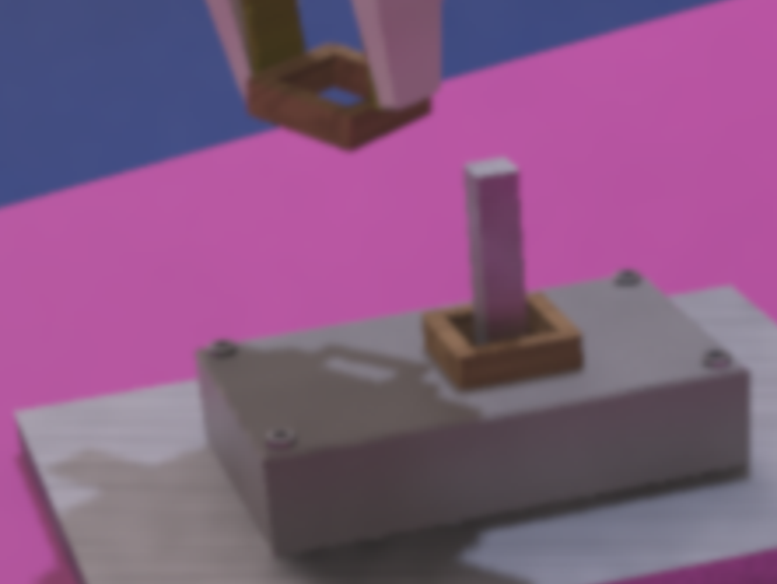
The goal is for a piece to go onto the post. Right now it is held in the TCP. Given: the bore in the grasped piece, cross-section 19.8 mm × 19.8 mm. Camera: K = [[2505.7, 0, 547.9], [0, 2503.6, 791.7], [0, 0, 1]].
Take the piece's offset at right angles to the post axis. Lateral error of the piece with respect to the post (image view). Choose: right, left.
Left

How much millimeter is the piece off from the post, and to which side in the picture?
30.4 mm to the left

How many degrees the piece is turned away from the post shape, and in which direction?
36° counterclockwise

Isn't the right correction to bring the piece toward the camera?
Yes

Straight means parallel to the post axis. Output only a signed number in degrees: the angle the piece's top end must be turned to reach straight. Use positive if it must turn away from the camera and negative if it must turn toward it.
6

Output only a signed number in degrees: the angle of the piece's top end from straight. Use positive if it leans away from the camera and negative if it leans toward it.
-6

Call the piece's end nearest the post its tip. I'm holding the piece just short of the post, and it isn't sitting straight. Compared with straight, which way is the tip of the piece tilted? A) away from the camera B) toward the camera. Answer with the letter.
A

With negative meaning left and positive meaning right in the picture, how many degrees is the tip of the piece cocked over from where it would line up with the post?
-6°

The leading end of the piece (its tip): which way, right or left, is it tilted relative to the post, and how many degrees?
Left, 6°
